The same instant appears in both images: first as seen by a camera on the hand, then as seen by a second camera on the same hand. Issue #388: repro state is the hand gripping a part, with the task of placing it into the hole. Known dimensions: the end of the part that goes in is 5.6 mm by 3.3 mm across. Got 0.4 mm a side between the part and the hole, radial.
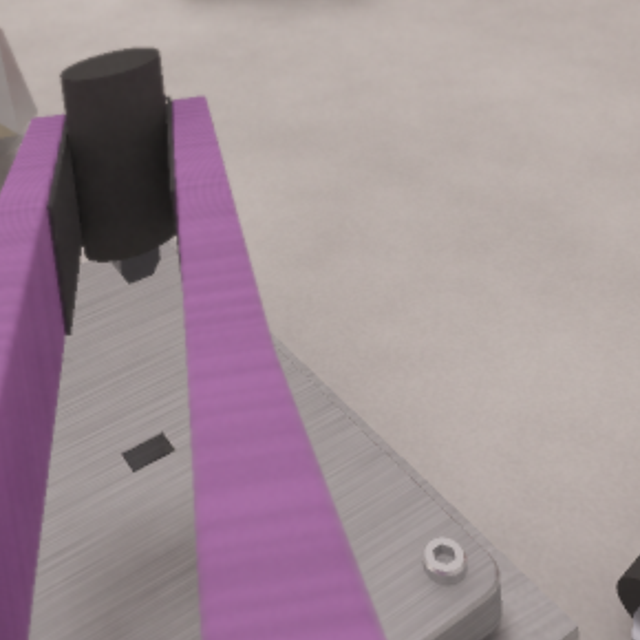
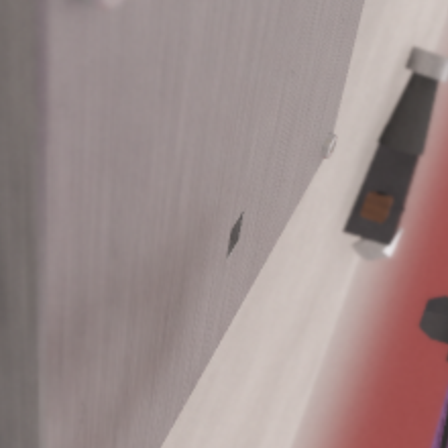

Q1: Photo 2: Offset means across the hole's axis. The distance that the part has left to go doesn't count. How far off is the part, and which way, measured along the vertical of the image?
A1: 2.5 mm toward the bottom
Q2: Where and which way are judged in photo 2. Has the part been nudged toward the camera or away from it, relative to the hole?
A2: Toward it
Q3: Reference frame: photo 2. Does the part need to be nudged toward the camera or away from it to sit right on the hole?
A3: Away from it
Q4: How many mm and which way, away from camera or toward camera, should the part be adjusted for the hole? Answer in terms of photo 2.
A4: 1.1 mm away from the camera.
